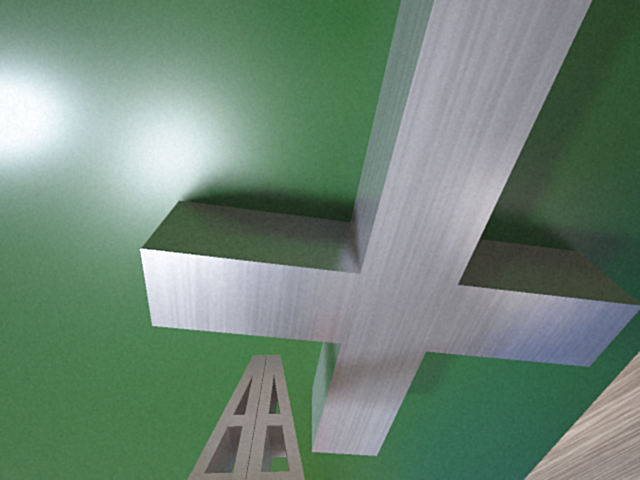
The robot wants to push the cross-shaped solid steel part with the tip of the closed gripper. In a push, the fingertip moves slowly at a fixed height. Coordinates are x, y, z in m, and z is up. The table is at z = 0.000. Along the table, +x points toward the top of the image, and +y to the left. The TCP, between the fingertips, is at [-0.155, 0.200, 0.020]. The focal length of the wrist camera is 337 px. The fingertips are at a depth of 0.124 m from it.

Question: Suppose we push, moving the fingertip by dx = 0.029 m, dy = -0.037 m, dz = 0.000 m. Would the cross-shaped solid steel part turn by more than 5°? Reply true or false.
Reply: false
